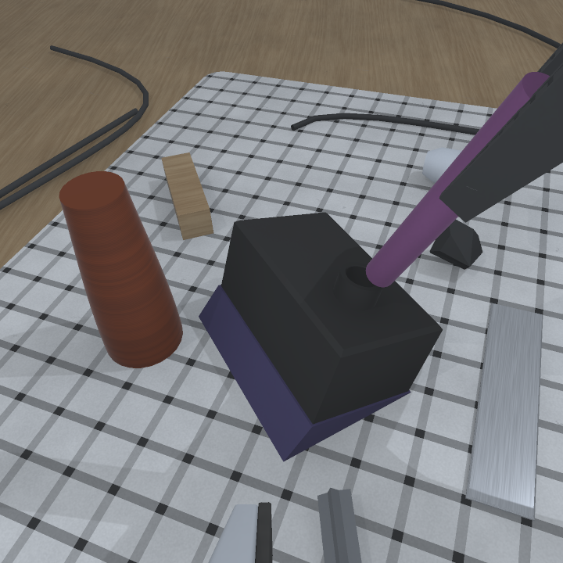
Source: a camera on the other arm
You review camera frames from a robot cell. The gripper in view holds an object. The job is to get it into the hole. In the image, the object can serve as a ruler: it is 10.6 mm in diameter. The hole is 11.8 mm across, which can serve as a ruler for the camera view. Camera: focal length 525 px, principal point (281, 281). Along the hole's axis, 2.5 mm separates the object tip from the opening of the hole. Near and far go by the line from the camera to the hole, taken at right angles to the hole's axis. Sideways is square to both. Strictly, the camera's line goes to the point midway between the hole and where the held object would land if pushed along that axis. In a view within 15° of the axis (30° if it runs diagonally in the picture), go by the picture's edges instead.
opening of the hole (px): (362, 275)
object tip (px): (380, 273)
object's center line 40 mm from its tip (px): (437, 210)
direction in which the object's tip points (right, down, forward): [-0.23, 0.42, 0.88]
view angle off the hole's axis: 57 deg
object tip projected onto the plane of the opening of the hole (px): (377, 278)
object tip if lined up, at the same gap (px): (364, 270)

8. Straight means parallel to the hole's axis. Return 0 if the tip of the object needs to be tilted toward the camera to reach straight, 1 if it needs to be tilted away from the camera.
0

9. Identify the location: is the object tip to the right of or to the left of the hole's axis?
right

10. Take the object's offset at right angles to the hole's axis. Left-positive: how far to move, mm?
5.2 mm

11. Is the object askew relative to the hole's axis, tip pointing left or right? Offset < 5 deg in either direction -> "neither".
left

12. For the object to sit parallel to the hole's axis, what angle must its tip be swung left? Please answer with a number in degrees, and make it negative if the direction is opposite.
-11
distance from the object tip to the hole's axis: 5.5 mm
